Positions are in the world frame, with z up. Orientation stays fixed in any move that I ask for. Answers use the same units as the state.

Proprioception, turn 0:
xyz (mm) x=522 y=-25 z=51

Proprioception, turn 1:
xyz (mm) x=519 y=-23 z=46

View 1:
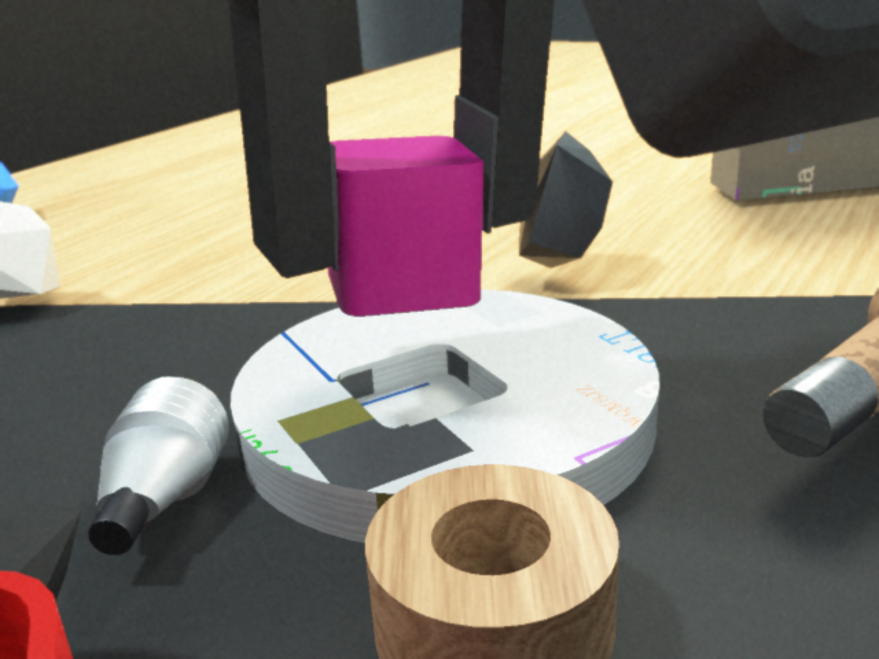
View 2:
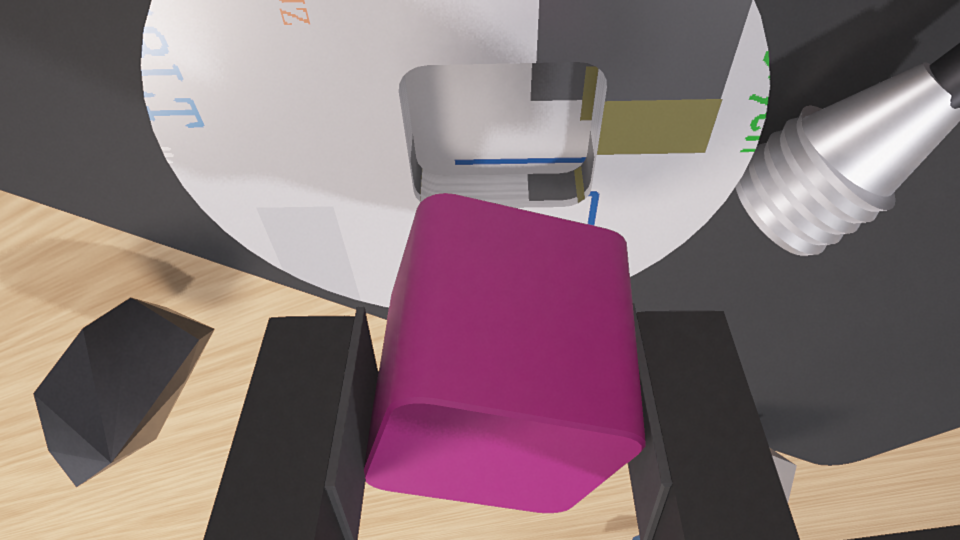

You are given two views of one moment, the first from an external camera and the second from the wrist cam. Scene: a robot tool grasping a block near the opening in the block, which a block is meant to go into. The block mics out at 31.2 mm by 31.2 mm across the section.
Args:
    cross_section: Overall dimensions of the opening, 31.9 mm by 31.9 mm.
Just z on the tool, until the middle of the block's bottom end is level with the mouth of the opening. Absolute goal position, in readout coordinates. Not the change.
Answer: x=519 y=-23 z=25
